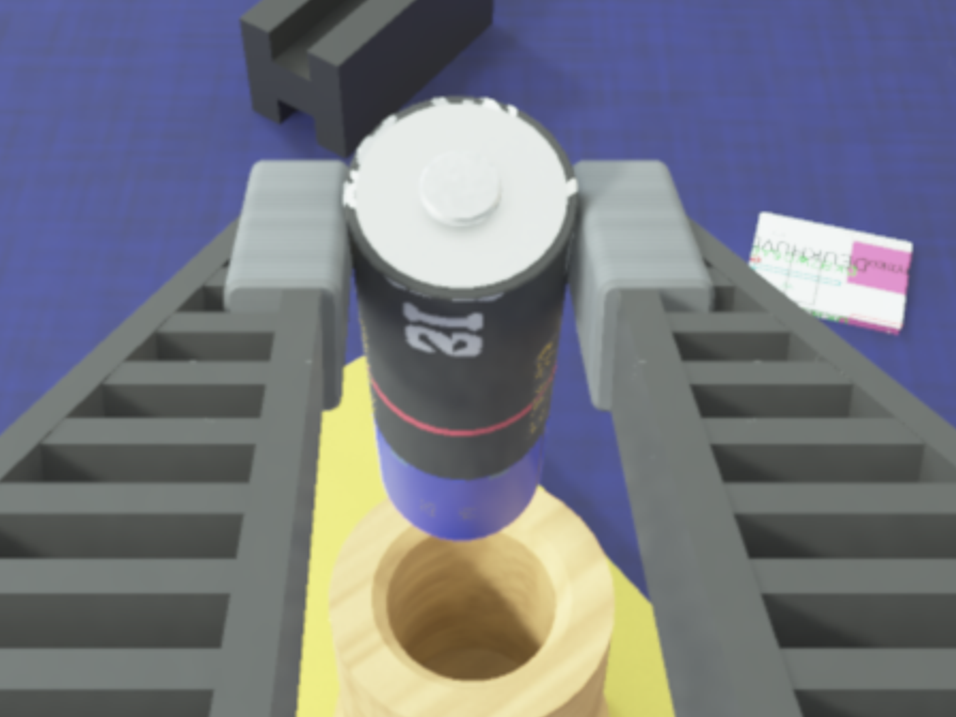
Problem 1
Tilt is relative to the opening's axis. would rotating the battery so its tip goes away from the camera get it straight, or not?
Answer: no
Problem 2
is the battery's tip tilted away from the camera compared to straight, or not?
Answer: yes
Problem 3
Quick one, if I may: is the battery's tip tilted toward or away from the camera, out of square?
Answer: Away
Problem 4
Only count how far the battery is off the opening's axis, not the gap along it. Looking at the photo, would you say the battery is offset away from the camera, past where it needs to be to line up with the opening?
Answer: Yes
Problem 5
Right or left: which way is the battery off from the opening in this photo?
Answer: It's off to the left.
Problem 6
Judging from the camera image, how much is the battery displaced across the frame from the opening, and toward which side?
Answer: 1.2 mm toward the left
